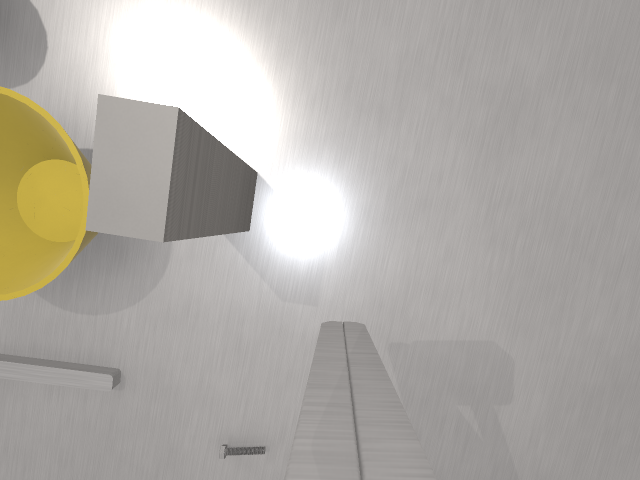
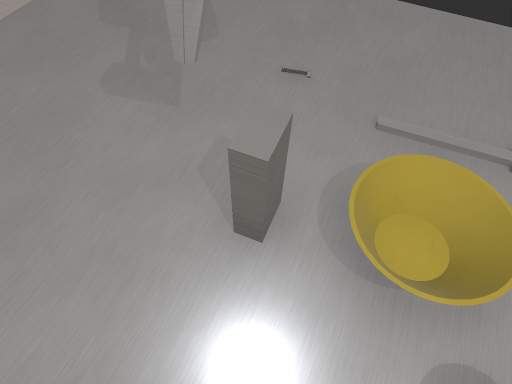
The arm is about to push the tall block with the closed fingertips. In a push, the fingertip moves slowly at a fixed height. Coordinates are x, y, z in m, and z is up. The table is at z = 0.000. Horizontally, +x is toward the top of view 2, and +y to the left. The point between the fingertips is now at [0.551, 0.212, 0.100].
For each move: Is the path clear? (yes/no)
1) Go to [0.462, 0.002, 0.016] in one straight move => no
